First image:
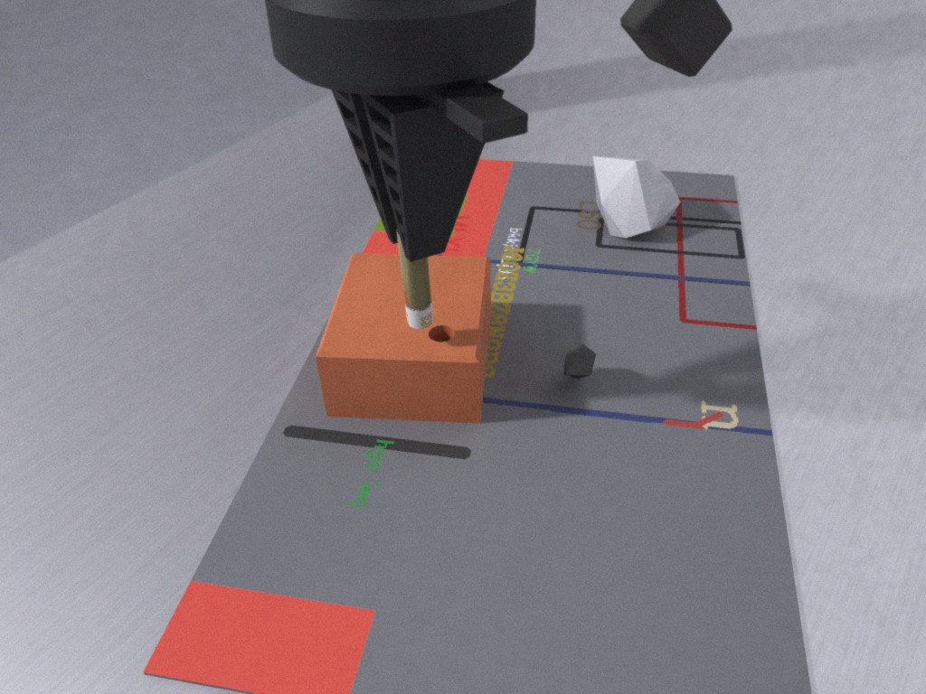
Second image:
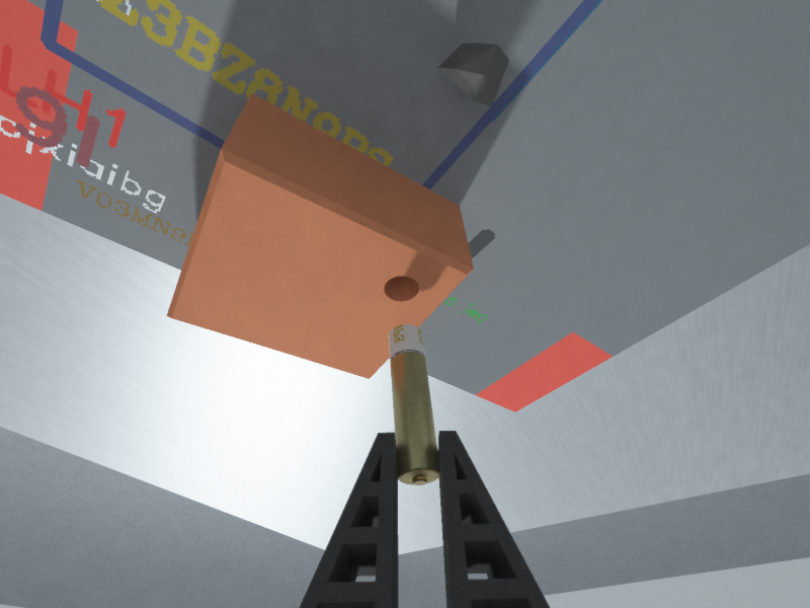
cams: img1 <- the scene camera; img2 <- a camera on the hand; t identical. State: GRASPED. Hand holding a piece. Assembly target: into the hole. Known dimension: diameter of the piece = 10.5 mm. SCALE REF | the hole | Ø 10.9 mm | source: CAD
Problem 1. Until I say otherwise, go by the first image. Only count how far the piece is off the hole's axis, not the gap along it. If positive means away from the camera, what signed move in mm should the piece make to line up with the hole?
+4.2 mm

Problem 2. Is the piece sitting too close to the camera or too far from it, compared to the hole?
Too close

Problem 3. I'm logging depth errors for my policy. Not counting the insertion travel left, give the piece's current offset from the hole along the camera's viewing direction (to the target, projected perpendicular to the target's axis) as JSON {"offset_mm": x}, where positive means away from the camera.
{"offset_mm": -4.2}

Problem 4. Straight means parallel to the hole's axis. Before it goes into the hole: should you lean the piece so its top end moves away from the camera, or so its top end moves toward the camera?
away

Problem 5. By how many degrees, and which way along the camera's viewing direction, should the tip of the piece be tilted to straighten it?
3° toward the camera

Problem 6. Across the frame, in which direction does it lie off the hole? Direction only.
left

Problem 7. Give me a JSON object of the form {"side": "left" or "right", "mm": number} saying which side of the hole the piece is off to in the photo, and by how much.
{"side": "left", "mm": 8.3}
